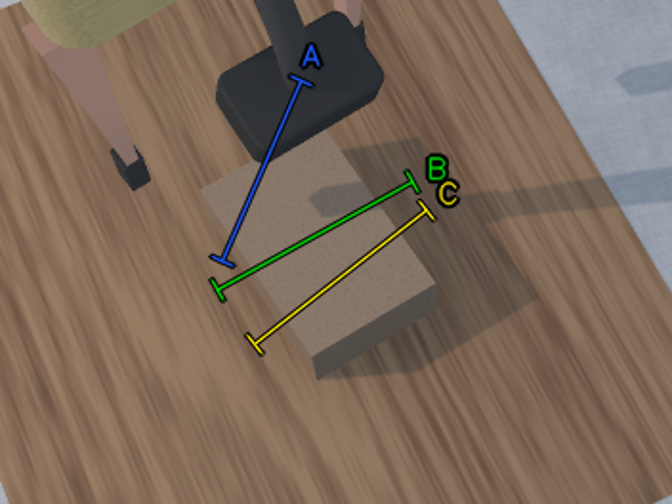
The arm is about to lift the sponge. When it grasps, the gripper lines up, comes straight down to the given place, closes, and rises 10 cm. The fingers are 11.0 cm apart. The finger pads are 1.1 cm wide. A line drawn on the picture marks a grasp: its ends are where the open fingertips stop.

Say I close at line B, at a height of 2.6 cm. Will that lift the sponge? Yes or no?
Yes
